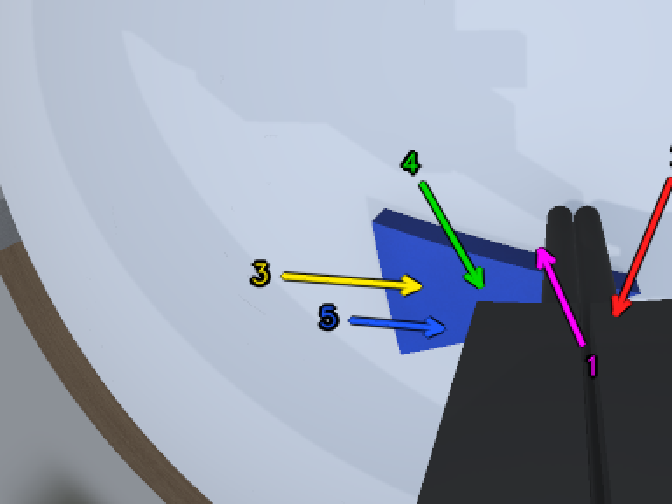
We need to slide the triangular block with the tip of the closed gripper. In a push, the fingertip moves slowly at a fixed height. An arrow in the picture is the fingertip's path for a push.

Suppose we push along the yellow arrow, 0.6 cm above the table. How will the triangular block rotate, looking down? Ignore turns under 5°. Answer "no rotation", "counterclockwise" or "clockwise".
no rotation
